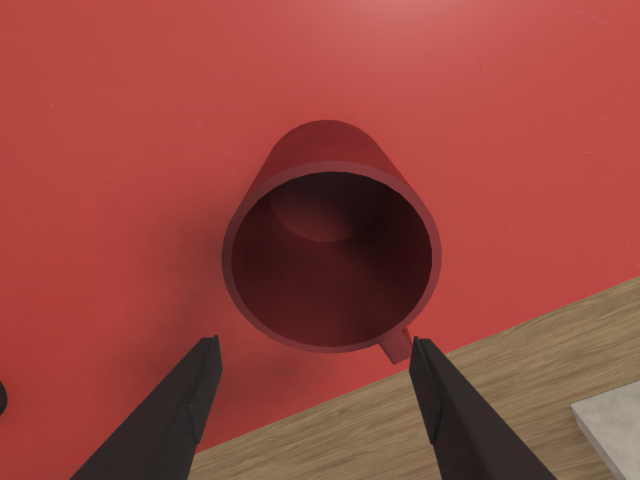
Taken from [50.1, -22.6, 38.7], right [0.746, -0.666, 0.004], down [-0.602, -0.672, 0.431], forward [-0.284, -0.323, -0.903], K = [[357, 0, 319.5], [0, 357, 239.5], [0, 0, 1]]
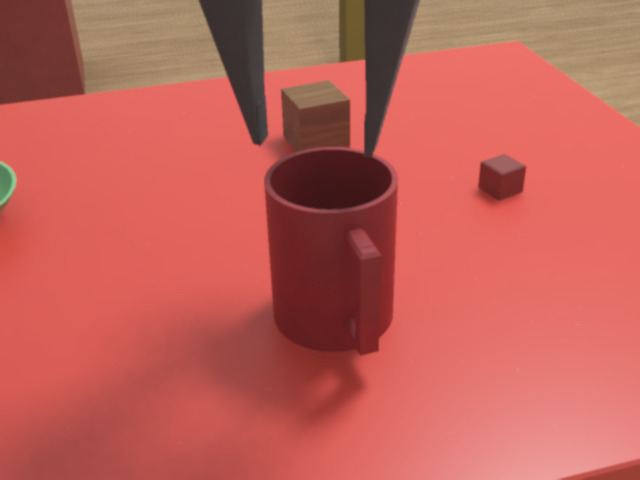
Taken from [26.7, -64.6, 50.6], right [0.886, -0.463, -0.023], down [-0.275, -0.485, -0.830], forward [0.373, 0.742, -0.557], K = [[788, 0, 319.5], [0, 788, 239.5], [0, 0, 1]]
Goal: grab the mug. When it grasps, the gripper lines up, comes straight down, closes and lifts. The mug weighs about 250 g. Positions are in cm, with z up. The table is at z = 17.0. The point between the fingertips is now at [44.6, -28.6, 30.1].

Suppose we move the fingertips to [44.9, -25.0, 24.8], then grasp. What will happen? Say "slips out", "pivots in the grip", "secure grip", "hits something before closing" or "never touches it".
secure grip
